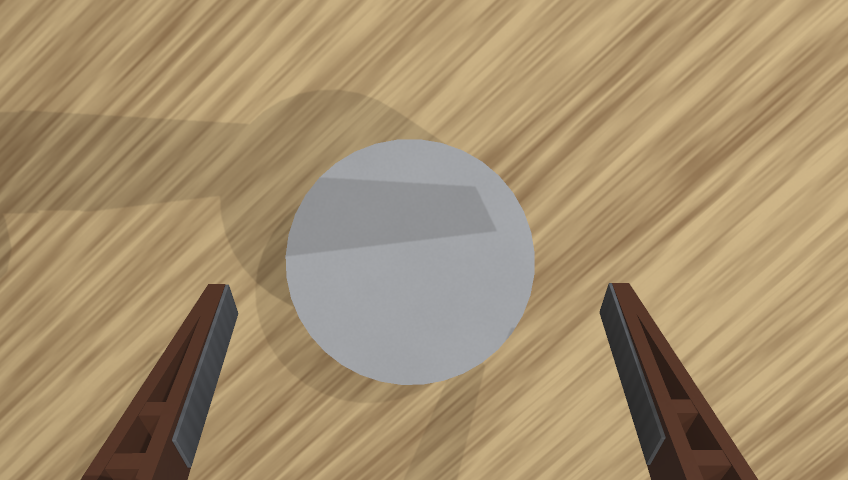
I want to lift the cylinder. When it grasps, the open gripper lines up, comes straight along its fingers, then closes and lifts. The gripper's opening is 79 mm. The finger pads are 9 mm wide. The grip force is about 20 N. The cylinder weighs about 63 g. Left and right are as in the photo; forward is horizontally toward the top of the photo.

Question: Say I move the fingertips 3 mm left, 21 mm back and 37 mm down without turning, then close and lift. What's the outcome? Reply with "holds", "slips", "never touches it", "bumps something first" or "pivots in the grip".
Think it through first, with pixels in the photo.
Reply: Open fingertips: [268, 341] and [547, 340]
Their height above the table: 10 mm
Way in: clear.
The fingers overlap it by 14 mm from their tips.
They meet a corner or a slope.
That's too steep for friction to hold.
Answer: slips

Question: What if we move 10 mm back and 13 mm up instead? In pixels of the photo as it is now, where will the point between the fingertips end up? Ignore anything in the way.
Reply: [419, 366]

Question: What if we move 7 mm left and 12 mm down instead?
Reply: [390, 286]
